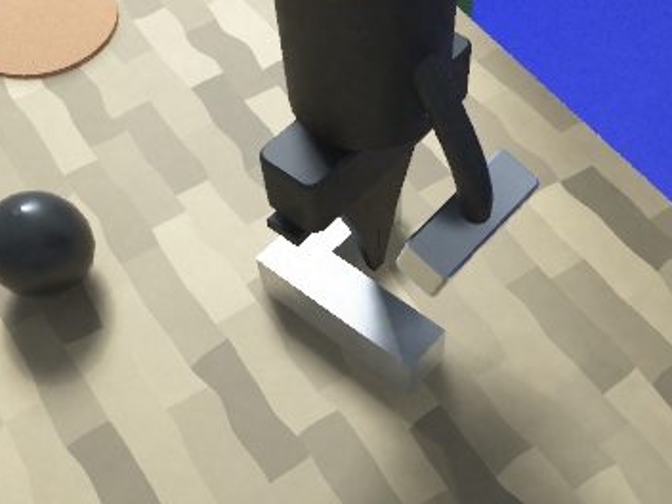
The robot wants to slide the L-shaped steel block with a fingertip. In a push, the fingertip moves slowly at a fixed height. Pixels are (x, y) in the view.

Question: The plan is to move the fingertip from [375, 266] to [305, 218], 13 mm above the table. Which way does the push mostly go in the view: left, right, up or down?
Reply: left

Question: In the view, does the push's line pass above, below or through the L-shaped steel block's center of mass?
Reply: Above it

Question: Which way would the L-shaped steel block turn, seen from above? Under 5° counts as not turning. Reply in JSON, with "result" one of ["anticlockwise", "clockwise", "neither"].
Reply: {"result": "anticlockwise"}
